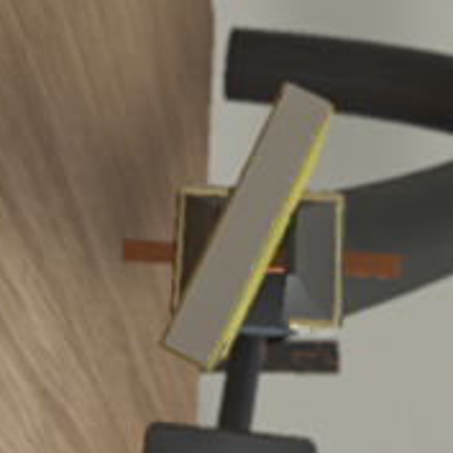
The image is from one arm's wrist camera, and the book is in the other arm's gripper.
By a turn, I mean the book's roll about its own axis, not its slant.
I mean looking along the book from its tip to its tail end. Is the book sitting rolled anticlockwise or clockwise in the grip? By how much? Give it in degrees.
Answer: Clockwise, 23 degrees
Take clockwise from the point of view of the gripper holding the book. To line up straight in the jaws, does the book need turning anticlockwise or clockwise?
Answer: Clockwise
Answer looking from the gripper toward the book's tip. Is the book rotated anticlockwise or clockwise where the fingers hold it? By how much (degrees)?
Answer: Anticlockwise, 23 degrees
